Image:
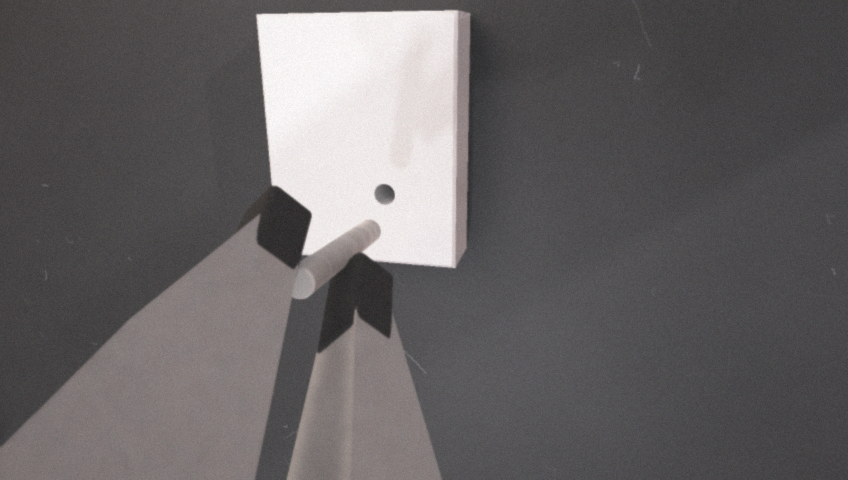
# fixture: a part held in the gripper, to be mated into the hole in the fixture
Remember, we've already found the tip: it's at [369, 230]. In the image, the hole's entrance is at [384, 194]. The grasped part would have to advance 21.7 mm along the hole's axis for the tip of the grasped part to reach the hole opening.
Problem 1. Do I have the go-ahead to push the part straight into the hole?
Not yet. Tilt the part's back end 4.0° to the left and 6.4° toward the bottom of the picture, pivoting on its tip. Shift the part 3.4 mm to the left and 2.9 mm toward the top of the picture. Then push it straight in.

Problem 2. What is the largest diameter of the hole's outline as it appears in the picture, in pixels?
22 px

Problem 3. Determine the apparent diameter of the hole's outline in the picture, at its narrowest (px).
20 px

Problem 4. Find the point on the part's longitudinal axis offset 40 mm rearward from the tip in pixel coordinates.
[305, 278]

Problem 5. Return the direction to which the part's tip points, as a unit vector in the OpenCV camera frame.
[0.18, -0.21, 0.96]

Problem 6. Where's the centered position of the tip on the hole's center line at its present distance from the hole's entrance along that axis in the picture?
[355, 217]

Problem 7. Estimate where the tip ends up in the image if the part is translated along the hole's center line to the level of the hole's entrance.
[397, 206]
